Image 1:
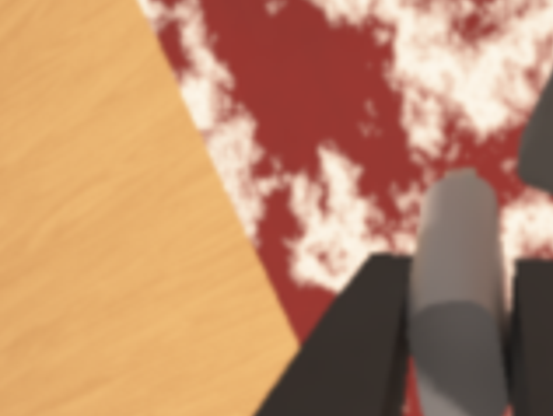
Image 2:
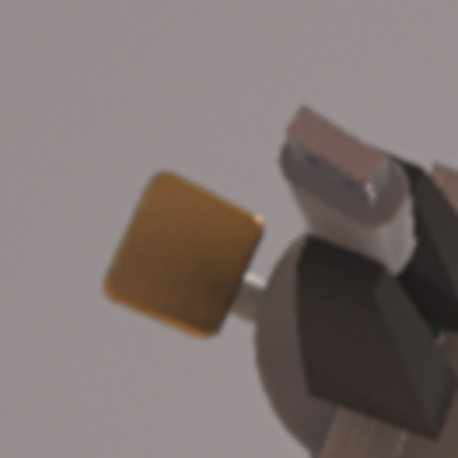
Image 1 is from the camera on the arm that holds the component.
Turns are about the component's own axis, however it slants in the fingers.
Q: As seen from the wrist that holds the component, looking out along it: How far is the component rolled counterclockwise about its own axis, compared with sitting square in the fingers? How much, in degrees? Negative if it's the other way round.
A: +10
